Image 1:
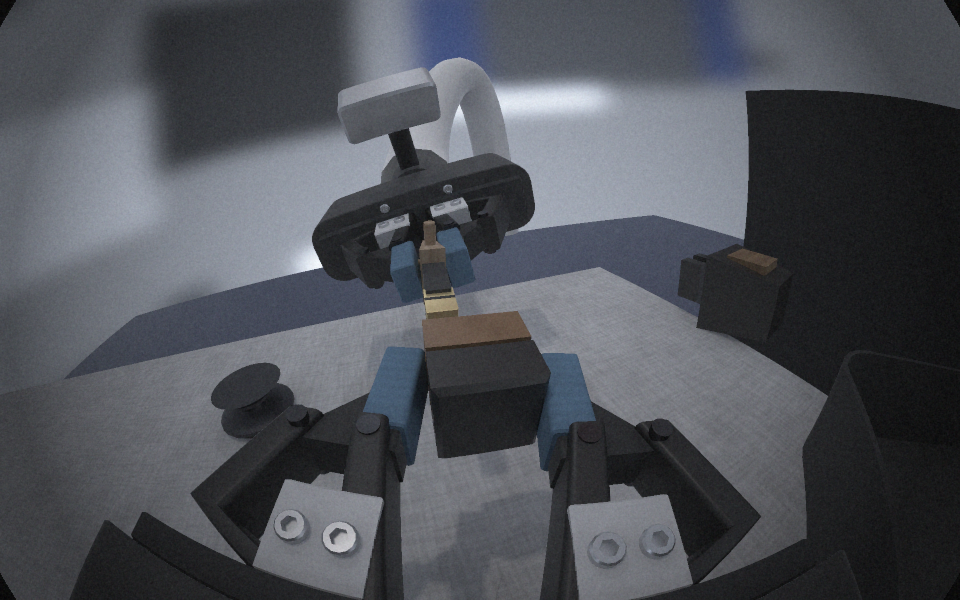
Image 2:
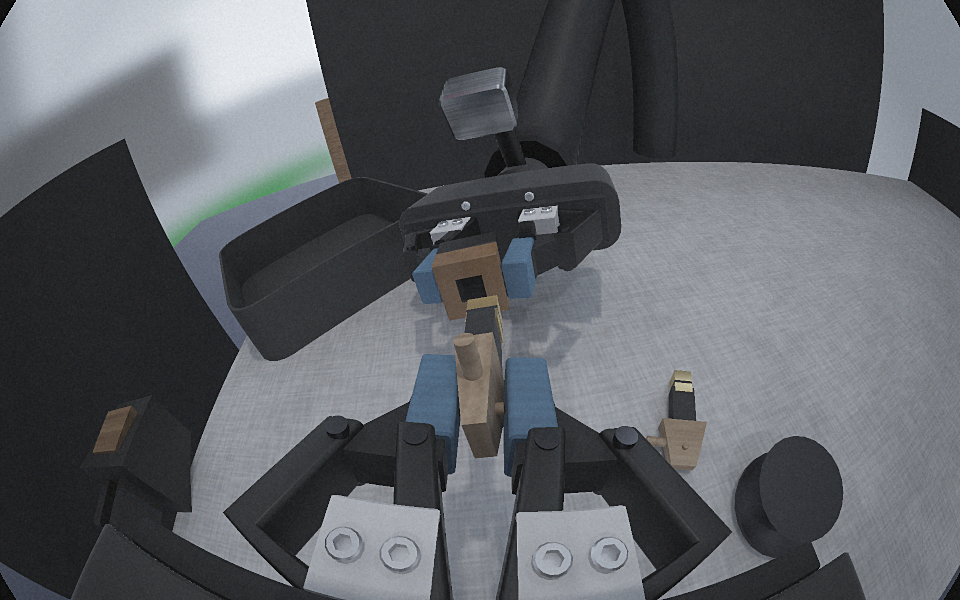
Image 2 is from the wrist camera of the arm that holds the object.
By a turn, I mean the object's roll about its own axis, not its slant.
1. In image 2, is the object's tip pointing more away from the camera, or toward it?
Away
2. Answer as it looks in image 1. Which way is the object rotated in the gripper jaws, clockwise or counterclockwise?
Clockwise
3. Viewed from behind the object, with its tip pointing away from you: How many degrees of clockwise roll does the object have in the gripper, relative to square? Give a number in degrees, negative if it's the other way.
-13.1
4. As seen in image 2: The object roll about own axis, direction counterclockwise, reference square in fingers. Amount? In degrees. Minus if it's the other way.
13.1
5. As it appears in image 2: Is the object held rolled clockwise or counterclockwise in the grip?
Counterclockwise
